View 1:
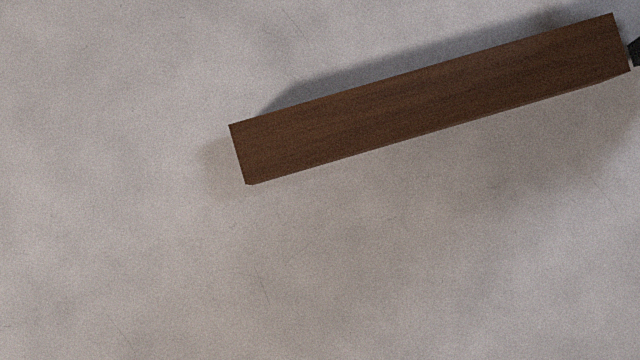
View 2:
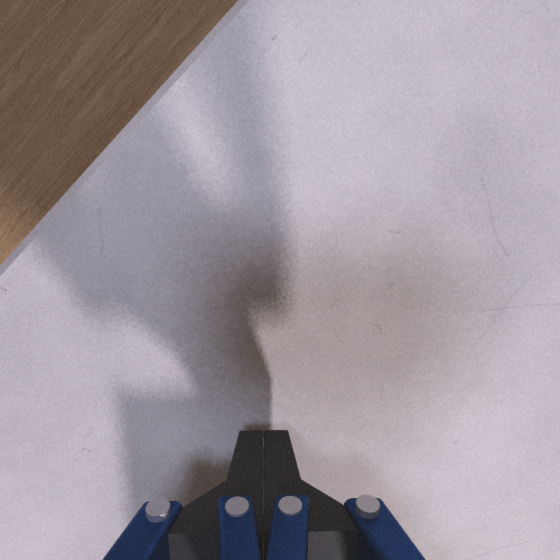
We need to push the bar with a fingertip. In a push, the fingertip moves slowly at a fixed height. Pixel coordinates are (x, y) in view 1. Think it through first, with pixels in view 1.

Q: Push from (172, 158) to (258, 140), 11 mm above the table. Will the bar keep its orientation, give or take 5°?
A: Center of mass: (424, 102)
Looking along the push, its line passes 1 mm right of the center of mass.
That leaves almost no lever to turn it.
Answer: Yes.
